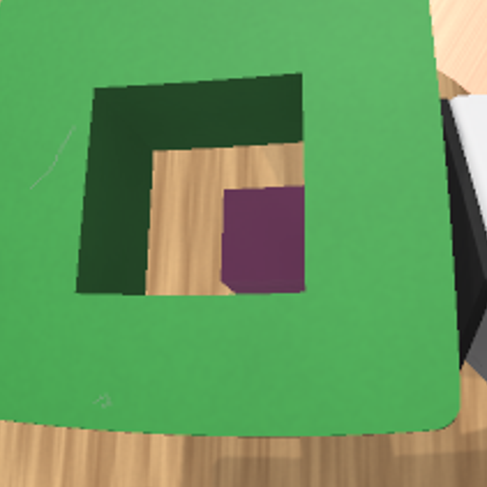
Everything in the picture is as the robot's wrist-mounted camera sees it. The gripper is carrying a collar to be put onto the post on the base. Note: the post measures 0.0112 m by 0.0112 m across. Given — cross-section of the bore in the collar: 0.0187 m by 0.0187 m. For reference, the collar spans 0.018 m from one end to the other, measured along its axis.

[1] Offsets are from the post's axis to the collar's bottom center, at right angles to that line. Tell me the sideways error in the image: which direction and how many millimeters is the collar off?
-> Left, 1.1 mm
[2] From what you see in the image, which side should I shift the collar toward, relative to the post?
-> The right
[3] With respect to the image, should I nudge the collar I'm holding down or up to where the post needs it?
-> up
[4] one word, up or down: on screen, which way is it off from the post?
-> down
